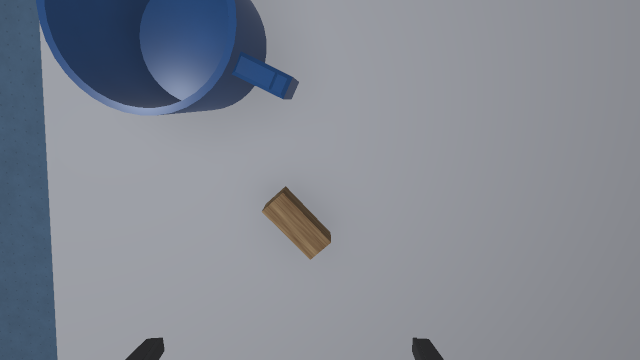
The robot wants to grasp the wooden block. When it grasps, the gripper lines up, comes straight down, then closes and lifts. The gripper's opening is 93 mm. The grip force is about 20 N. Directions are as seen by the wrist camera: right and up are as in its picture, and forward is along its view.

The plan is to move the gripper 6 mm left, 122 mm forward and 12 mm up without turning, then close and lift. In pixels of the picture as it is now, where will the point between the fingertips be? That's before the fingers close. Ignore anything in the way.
(296, 246)

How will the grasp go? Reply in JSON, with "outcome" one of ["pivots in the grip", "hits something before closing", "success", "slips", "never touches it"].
{"outcome": "slips"}
